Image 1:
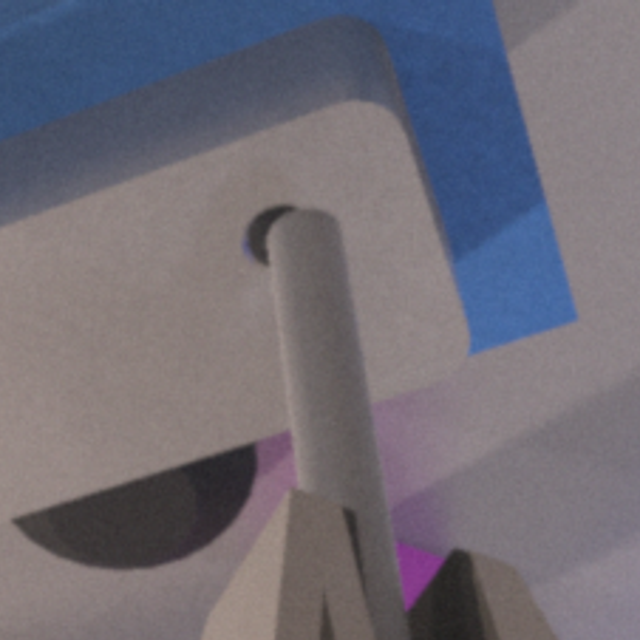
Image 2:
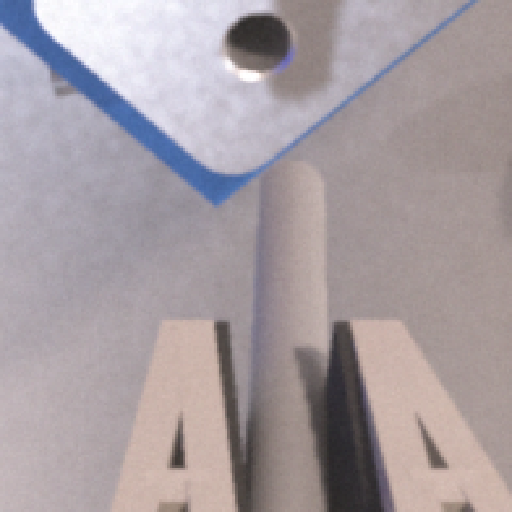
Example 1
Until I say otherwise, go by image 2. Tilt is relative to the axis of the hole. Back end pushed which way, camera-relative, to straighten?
Away from the camera.
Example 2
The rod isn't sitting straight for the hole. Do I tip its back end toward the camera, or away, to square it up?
Away
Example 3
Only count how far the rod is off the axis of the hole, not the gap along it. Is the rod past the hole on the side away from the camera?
Yes
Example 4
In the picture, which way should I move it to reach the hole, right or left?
left
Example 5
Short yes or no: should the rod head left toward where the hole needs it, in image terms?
Yes
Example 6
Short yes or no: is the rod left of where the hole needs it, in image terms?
No
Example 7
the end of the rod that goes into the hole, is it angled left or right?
right
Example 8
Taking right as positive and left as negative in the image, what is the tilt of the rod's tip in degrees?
4.6°
